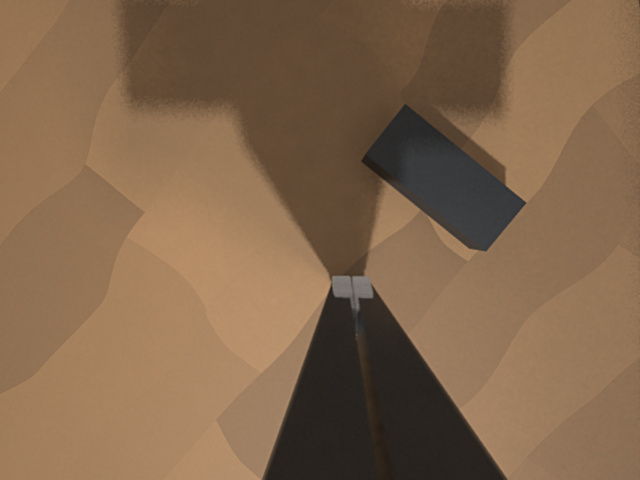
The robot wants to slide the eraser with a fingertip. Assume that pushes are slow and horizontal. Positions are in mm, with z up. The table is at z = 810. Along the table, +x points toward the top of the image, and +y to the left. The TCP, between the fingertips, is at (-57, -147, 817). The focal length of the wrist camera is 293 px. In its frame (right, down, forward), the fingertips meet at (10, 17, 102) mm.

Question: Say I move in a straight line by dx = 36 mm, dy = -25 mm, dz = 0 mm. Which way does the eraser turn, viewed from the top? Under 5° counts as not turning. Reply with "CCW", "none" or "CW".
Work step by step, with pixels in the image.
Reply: The push goes from (350, 287) to (425, 183).
In the image, it goes mostly up.
The center of mass is at (439, 181).
The push's line passes left of the center of mass.
Pushing up, left of the center of mass, turns it clockwise.
Answer: CW

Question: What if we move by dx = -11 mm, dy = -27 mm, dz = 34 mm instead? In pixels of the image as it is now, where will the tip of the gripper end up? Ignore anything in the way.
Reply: (481, 366)
